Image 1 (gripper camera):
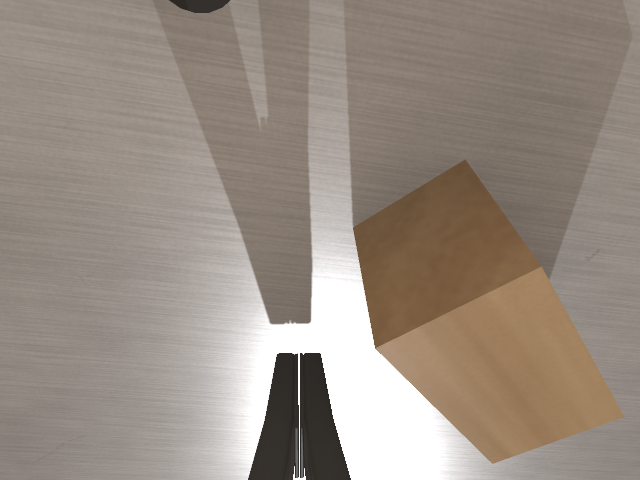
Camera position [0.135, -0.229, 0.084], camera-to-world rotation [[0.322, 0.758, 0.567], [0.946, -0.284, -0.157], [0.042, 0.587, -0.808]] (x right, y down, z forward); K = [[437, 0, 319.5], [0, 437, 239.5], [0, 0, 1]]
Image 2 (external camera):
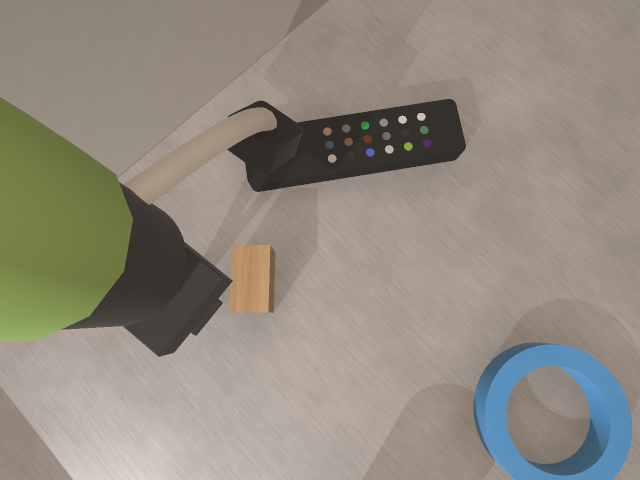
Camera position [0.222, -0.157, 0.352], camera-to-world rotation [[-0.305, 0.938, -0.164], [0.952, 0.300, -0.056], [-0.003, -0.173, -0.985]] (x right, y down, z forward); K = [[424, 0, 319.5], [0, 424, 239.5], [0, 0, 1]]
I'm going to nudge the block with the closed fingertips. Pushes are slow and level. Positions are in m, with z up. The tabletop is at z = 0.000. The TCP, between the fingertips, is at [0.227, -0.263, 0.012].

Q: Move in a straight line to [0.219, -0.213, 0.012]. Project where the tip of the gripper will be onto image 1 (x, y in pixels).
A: [483, 311]

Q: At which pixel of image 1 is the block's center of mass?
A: [479, 315]

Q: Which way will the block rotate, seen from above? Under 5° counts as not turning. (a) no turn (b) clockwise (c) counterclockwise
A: c
